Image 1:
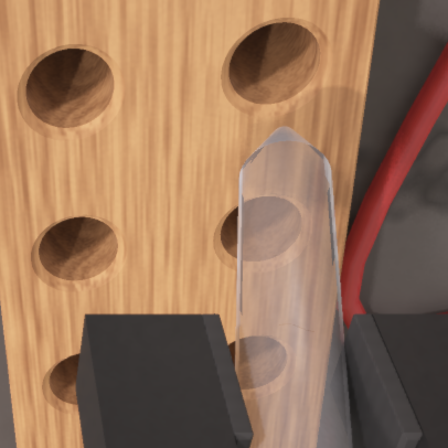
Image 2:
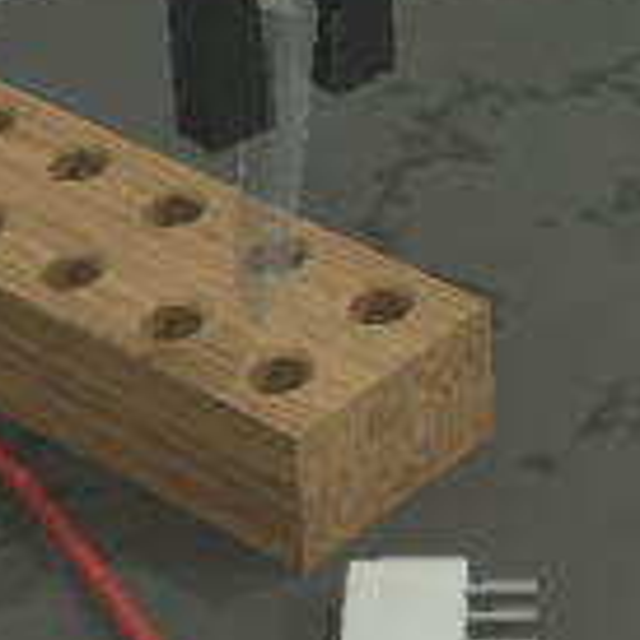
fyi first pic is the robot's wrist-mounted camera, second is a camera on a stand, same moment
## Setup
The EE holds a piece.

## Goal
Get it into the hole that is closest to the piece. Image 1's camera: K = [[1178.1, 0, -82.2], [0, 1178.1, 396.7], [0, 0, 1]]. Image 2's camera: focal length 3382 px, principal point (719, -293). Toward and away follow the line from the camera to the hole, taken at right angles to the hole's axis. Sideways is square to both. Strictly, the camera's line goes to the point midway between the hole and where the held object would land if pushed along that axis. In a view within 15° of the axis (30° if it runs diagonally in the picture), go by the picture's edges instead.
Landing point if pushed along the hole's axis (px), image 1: (270, 103)
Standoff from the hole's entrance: 8.5 mm
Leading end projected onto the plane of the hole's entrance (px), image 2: (257, 359)
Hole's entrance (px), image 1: (276, 69)
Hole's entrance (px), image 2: (276, 370)
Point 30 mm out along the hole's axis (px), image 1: (330, 190)
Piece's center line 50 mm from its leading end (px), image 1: (290, 386)
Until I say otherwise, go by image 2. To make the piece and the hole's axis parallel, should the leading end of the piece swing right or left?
Right
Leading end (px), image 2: (255, 322)
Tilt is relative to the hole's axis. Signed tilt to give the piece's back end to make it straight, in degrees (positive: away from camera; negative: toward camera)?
-8°
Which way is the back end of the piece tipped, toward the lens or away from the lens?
Away from the lens
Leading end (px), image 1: (283, 135)
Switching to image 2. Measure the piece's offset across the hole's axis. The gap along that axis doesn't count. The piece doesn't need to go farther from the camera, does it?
No, it doesn't.
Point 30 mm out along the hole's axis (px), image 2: (268, 238)
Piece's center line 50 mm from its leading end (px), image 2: (278, 81)
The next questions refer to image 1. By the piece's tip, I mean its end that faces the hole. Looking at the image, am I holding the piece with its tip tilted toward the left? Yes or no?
No
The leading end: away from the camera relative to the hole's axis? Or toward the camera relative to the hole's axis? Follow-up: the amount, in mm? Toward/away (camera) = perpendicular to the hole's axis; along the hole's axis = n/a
Away, 4.8 mm
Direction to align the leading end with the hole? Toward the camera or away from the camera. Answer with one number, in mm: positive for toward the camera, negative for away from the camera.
4.8
